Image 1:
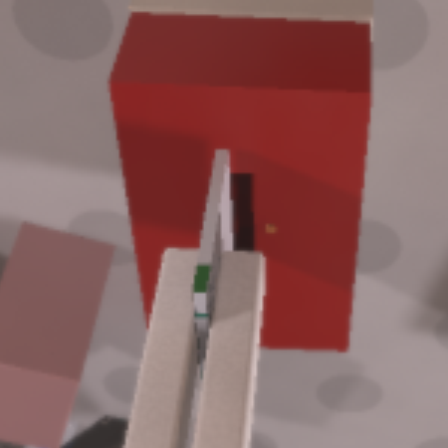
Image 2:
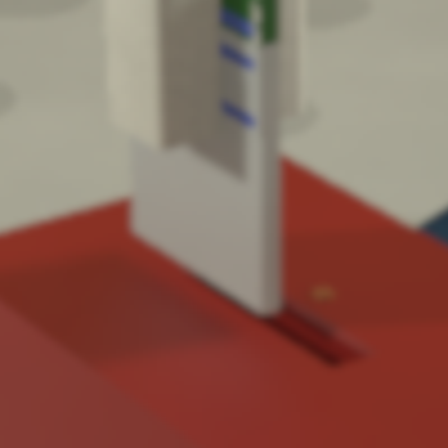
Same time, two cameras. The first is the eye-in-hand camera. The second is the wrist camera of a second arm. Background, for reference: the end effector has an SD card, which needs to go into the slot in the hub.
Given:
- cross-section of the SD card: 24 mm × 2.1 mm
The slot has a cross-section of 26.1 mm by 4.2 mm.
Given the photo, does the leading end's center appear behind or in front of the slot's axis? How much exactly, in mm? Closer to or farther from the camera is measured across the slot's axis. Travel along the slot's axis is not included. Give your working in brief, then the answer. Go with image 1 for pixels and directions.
Image 1: leading end at [224, 199], slot at [242, 227]
Image 2: leading end at [204, 271], slot at [275, 309]
Let g be the gap along the axis, d the offset away from image 1's camera, and s the offset to the right in image 1
s ≈ -3.8 mm
In image 1 it looks -4.5 mm out along the axis: 0.72 g + 0.7 d + 0.01 s = -4.5
In image 2 it looks 3.9 mm out along the axis: 0.9 g - 0.38 d + 0.19 s = 3.9
Solving: g = 1.7 mm, d = -8.1 mm
So: In front, 8.1 mm
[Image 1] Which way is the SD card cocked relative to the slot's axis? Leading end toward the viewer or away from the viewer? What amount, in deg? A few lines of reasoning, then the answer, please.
Leading end at [224, 199]
30 mm back along its center line: [205, 332]
If it were straight, that would be at [205, 332]
The difference has a component of 0.0 px toward the viewer
At about 3.97 px/mm, that's 0.0 / 3.97 = 0.0 mm
Its back end leans asin(0.0 / 30) = 0° that way
So: 0°
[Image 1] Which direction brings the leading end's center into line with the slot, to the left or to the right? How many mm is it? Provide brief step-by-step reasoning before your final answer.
Leading end at [224, 199], slot at [242, 227]
Gap along the axis ≈ 1.7 mm
Pushed straight in, it lands at [225, 193]
Its miss has a component of 20.5 px to the left
Scale that way ≈ 5.46 px/mm
Offset = 20.5 / 5.46 = 3.8 mm
So: Right, 3.8 mm
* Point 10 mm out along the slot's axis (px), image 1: [237, 266]
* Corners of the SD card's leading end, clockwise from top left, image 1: [216, 148], [228, 148], [232, 245], [221, 245]
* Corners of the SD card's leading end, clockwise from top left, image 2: [133, 233], [150, 228], [281, 311], [262, 316]
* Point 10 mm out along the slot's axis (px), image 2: [275, 213]
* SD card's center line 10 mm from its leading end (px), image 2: [202, 175]
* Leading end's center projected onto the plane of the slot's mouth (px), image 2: [205, 286]
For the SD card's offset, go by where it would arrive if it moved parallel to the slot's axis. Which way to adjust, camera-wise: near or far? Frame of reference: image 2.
Near.
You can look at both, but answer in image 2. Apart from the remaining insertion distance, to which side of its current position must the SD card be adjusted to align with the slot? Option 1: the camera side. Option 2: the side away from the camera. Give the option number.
1
